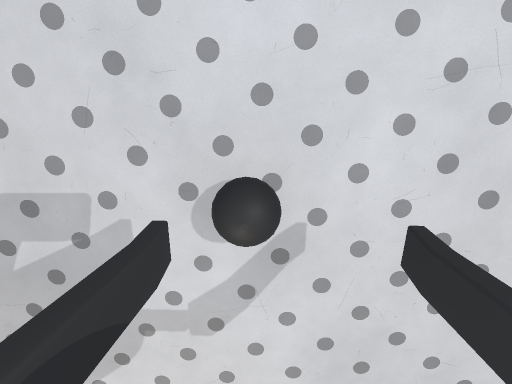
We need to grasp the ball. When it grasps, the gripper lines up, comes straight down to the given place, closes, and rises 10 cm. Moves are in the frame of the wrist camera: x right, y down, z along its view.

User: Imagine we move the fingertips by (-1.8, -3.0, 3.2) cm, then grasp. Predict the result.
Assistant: It slips out as the fingers close.
